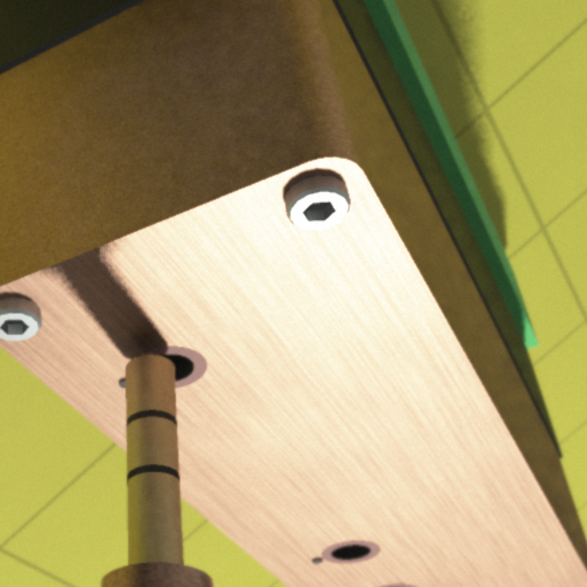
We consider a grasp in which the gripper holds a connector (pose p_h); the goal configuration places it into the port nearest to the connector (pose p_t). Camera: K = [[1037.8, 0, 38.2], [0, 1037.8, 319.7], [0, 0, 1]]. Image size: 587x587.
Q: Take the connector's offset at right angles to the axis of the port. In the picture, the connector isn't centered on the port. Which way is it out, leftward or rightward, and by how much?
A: Leftward, 2 mm
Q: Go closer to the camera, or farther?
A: Farther.
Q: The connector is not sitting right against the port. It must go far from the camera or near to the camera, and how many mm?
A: Far from the camera, by 4 mm.
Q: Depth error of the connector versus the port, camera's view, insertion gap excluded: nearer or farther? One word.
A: nearer
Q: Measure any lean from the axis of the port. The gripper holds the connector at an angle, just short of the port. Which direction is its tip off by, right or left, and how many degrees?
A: Right, 2.1 degrees
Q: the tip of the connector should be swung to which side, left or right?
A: left
